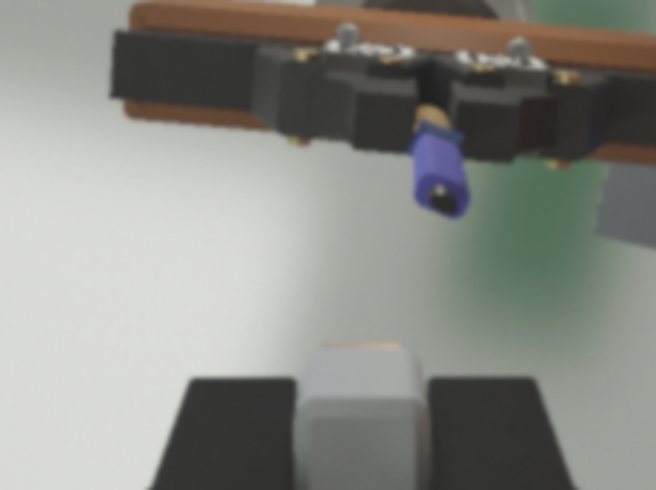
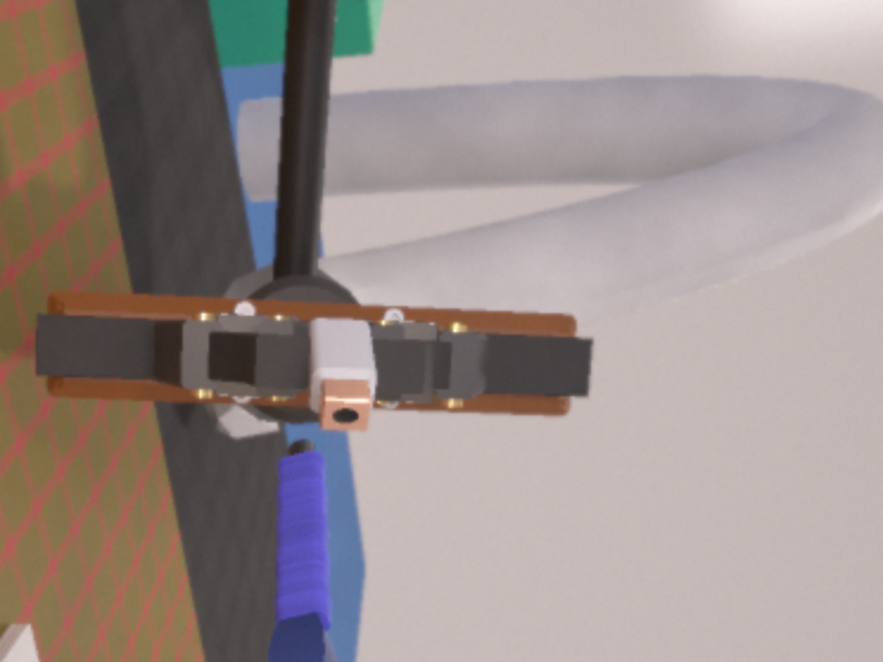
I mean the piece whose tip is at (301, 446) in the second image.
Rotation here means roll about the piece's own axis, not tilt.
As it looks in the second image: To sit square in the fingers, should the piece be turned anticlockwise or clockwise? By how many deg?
17° clockwise

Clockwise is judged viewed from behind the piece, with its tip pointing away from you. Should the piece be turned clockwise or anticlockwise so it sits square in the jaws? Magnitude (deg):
17° clockwise

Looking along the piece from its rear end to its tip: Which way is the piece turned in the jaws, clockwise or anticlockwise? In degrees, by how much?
17° anticlockwise

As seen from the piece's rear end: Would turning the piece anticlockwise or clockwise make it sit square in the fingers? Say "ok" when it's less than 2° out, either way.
Clockwise

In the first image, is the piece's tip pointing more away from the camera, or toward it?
Toward
